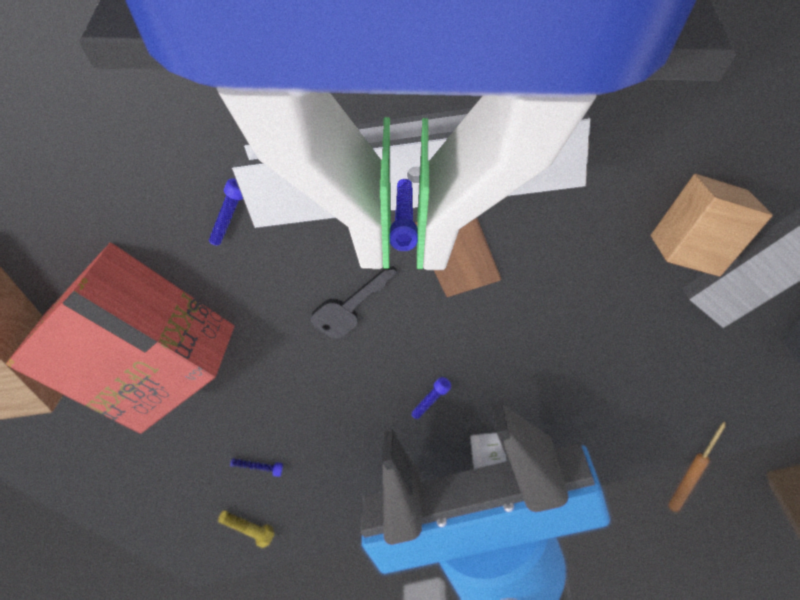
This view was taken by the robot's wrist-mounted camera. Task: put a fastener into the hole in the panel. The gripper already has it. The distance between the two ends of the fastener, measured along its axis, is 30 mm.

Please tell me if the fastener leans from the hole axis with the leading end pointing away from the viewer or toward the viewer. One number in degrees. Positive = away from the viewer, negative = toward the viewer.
0.0
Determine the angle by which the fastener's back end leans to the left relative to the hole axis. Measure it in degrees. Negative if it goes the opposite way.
0.0
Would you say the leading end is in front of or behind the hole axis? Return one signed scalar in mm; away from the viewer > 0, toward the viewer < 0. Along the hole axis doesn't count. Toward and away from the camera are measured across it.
-5.1
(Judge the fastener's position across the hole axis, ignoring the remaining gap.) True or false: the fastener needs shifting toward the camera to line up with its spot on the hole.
False
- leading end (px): (404, 185)
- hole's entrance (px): (416, 174)
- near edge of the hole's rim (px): (416, 166)
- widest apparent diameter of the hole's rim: 18 px
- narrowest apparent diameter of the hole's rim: 17 px
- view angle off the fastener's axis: 28.0°
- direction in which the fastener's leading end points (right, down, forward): [0.01, -0.64, 0.77]
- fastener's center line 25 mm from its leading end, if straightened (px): (403, 229)
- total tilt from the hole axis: 0.0°
